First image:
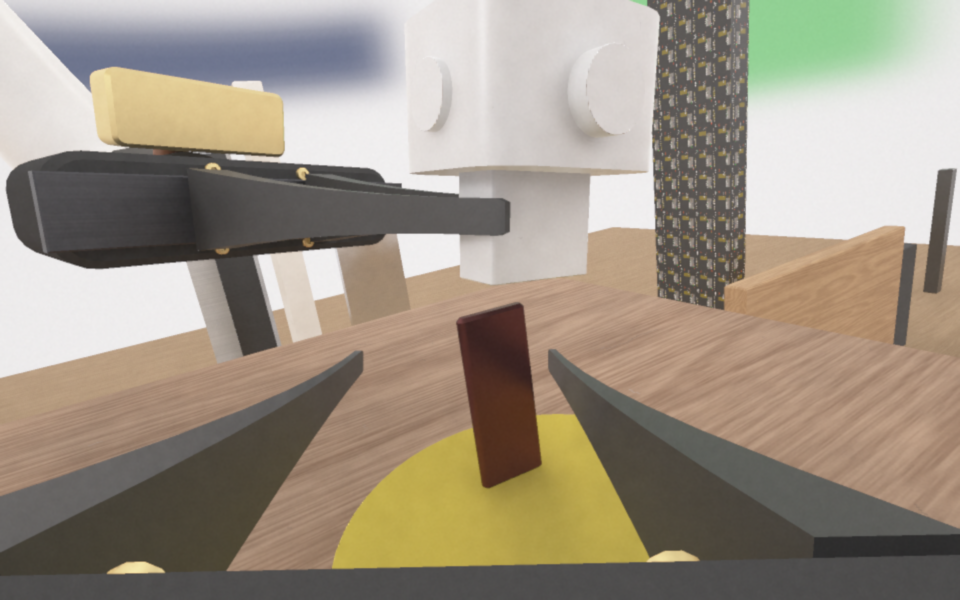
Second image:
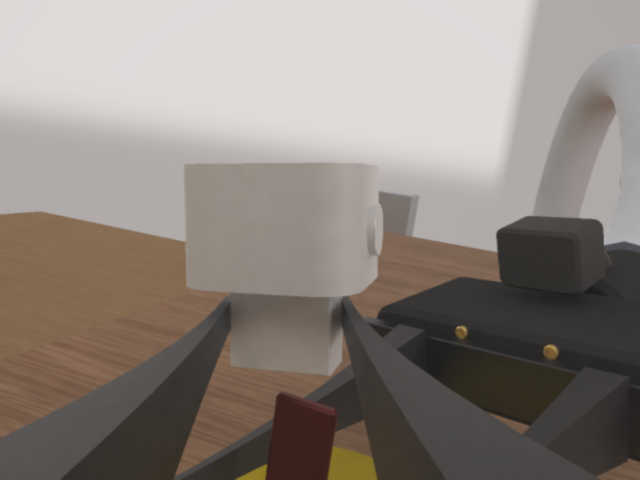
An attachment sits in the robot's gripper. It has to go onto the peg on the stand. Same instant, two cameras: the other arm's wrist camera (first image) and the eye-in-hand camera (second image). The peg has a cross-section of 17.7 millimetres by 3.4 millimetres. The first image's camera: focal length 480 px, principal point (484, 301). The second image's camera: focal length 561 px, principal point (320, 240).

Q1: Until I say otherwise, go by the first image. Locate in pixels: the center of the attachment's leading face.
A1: (524, 276)

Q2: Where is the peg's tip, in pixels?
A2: (490, 310)

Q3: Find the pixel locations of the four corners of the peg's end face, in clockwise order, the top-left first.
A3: (458, 317), (517, 301), (520, 302), (461, 319)

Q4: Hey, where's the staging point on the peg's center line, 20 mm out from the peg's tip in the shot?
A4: (478, 225)

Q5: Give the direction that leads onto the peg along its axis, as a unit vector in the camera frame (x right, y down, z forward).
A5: [0.13, 0.95, 0.27]

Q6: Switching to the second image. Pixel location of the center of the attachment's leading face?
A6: (287, 363)

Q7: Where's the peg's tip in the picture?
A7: (307, 400)

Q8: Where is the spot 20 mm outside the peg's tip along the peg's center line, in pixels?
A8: (317, 328)

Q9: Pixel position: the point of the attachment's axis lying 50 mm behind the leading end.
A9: (286, 177)

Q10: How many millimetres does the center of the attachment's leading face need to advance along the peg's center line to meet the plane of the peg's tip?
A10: 6.9 mm

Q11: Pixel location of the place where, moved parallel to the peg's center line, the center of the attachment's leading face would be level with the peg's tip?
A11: (284, 387)

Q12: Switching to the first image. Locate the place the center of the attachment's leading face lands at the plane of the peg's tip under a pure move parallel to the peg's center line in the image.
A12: (527, 304)

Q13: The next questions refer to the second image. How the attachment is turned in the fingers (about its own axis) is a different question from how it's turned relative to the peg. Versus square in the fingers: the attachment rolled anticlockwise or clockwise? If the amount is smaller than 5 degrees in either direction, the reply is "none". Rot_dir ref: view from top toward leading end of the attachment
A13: Clockwise

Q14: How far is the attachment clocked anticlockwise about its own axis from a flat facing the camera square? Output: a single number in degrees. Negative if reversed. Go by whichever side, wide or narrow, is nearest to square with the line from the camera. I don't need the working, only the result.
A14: -19

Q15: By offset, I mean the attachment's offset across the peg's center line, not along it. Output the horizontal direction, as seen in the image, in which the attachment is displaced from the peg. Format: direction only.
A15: left

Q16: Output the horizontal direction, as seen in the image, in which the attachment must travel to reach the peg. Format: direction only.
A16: right

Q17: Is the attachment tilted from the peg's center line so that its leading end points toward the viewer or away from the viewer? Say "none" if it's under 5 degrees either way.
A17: none

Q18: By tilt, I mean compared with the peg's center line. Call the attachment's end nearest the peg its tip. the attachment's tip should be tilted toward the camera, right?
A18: no

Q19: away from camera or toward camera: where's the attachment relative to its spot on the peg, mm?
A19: away from camera, 6.2 mm

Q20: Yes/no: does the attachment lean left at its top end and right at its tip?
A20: yes

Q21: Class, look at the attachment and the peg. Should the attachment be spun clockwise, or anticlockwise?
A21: clockwise

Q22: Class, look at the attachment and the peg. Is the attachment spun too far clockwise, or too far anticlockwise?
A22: anticlockwise

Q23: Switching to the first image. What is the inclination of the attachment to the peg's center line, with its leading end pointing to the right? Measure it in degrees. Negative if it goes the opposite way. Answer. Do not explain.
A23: -8

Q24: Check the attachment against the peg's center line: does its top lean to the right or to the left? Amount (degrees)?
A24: Right, 8 degrees

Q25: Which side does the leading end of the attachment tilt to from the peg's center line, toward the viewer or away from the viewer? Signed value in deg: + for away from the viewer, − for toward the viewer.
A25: -4

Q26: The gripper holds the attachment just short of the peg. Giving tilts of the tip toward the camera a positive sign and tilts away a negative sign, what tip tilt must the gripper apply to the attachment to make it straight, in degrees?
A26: -4°
